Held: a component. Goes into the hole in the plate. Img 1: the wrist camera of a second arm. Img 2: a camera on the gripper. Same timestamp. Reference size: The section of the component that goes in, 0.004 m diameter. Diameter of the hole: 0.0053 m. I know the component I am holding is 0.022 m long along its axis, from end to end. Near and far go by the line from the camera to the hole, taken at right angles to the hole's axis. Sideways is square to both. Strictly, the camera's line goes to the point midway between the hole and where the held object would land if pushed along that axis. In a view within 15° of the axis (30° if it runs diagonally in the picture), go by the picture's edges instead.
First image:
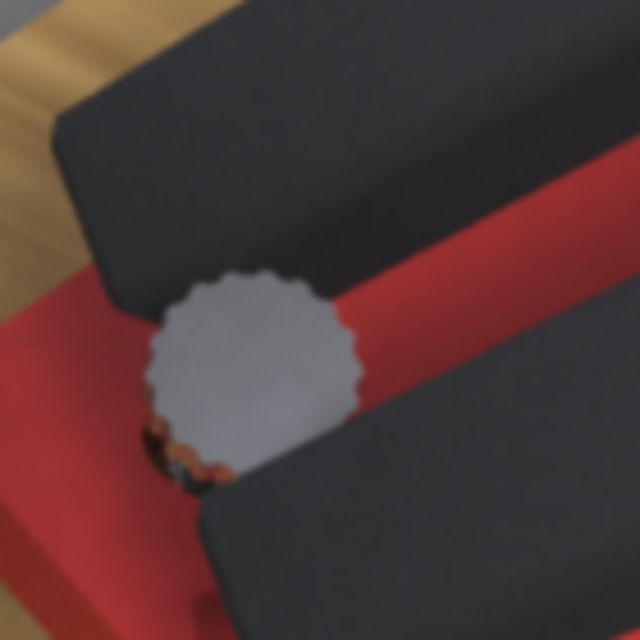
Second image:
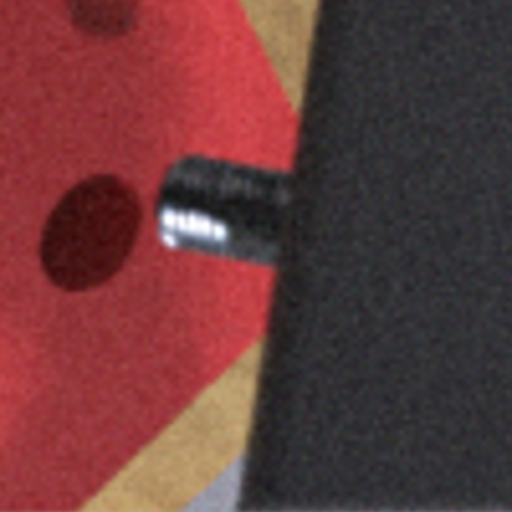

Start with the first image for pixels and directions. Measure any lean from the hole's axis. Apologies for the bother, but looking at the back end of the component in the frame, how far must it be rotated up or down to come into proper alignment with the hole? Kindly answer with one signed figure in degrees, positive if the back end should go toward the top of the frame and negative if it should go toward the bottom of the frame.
+11°

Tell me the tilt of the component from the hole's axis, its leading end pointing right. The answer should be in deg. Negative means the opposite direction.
10

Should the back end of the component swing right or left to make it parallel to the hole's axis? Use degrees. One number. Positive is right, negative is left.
10

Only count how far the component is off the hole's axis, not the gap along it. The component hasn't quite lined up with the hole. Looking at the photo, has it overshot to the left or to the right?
It has overshot to the left.

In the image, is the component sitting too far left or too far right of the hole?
Left

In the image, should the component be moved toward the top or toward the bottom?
Top

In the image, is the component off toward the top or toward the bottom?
Bottom

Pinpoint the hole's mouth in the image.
[190, 442]

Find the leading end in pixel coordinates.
[206, 463]

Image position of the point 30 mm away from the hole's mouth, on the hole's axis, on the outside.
[353, 182]

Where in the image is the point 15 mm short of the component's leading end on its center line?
[237, 403]

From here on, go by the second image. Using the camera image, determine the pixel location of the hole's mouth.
[91, 233]

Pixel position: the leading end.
[184, 200]

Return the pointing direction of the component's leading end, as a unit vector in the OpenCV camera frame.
[-0.81, -0.12, 0.58]

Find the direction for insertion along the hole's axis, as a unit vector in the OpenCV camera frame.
[-0.68, -0.33, 0.66]

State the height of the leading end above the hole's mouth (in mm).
4.7

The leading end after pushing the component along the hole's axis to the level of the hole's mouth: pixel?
[115, 158]

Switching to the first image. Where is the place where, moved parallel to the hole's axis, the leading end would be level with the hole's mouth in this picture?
[184, 497]
